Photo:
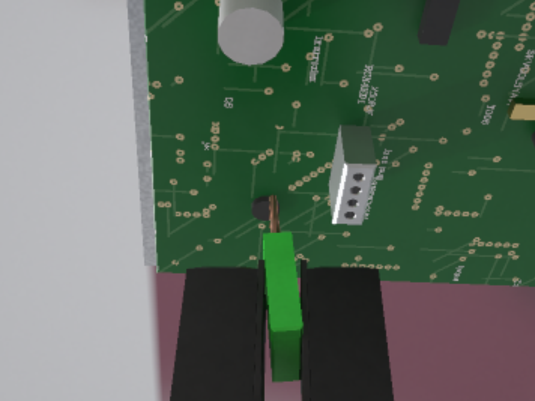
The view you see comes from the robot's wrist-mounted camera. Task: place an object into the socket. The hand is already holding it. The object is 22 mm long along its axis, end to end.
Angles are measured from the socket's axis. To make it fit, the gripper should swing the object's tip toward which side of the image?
Right
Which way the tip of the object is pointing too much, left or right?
It points too much to the left.
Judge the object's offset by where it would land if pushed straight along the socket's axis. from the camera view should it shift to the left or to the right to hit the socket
to the right
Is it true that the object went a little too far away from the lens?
No
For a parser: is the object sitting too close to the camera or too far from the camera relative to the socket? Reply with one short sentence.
It is too close to the camera.
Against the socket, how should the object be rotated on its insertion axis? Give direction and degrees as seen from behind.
Clockwise 5°
